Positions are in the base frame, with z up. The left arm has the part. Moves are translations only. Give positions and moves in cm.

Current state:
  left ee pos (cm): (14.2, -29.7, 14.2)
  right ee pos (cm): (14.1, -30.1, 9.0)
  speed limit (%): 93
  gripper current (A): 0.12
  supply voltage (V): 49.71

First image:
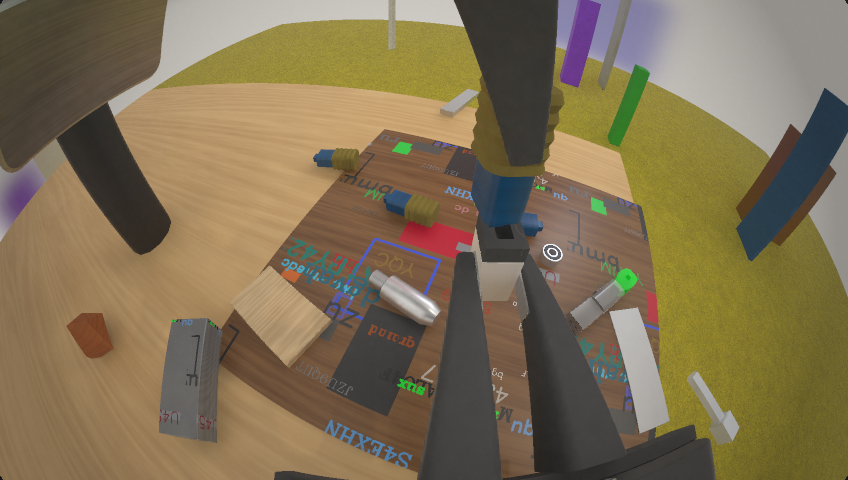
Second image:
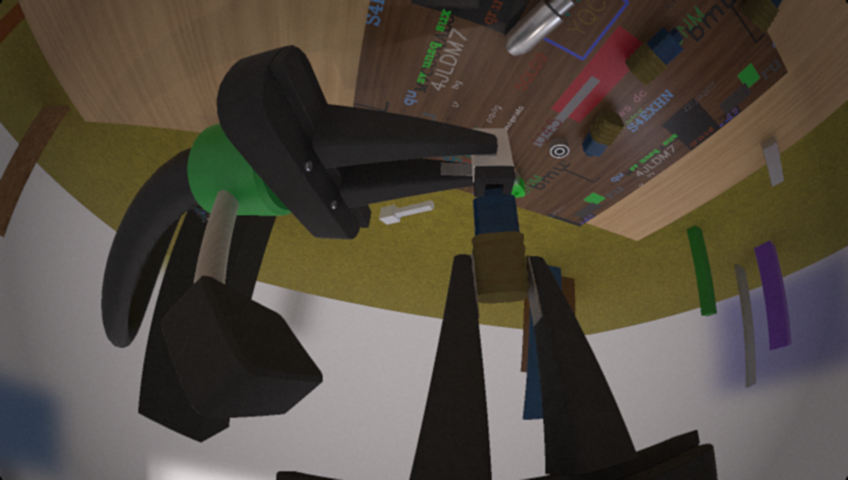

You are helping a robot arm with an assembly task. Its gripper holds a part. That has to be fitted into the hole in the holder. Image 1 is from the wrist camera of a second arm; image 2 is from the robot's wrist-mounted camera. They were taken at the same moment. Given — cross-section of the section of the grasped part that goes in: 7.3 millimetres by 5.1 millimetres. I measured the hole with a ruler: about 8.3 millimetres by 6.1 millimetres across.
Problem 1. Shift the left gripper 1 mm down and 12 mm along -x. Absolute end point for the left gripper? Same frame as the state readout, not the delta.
(13.0, -29.7, 14.1)
